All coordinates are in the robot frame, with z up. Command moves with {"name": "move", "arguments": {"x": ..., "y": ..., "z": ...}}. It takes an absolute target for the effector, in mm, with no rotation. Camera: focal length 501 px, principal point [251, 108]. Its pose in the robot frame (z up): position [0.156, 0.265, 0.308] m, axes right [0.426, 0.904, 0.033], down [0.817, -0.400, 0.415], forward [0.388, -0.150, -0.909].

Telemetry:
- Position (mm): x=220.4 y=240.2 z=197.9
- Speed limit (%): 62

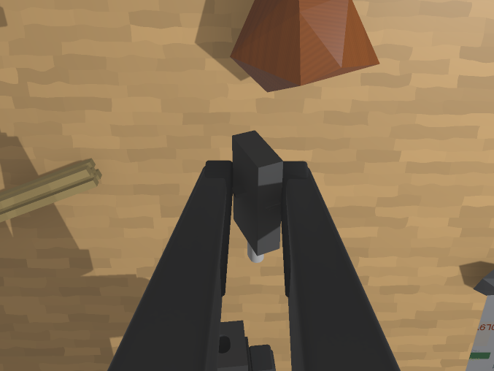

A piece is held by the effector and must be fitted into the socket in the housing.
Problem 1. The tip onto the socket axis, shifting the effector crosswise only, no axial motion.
{"name": "move", "arguments": {"x": 216.6, "y": 231.3, "z": 203.1}}

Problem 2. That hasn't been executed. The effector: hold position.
{"name": "move", "arguments": {"x": 220.4, "y": 240.2, "z": 197.9}}
